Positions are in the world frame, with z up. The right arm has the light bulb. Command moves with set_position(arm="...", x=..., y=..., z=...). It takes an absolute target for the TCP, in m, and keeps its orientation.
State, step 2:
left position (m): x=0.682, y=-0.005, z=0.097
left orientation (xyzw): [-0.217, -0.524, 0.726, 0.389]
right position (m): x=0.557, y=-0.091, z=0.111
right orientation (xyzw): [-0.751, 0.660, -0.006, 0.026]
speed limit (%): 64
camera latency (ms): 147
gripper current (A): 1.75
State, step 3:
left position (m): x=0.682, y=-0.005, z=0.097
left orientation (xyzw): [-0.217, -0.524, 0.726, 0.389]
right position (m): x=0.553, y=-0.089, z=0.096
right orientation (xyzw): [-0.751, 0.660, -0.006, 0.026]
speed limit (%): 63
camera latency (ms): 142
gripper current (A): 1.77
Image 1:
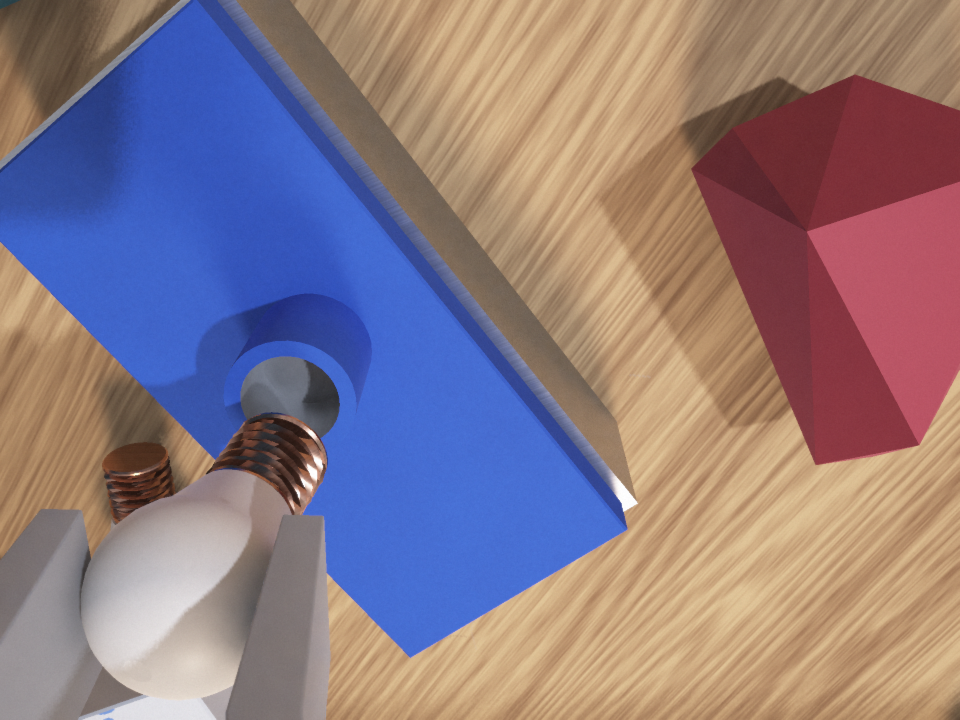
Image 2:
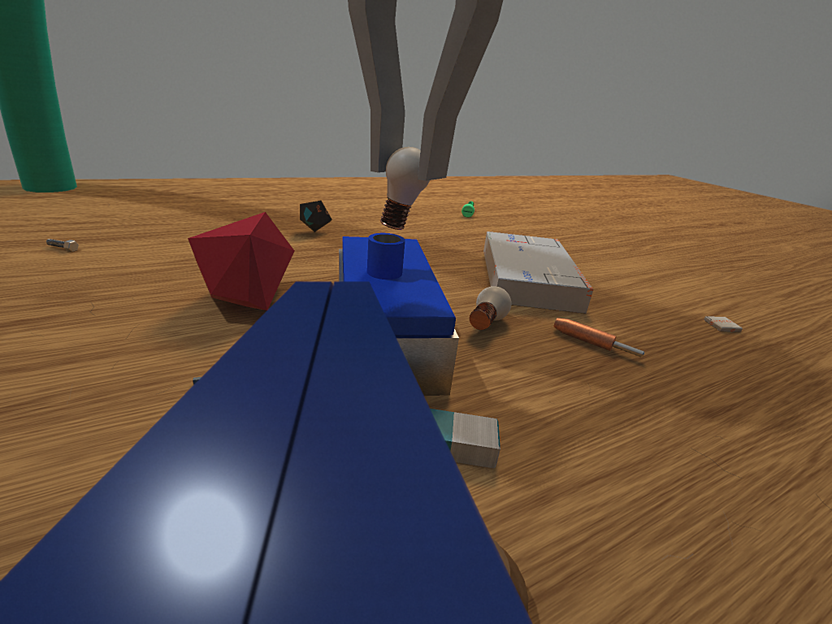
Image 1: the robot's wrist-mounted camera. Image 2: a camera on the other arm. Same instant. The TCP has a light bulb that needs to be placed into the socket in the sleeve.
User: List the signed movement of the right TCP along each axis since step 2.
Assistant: x=-0.004, y=0.002, z=-0.015

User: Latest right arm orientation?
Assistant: [-0.751, 0.660, -0.006, 0.026]
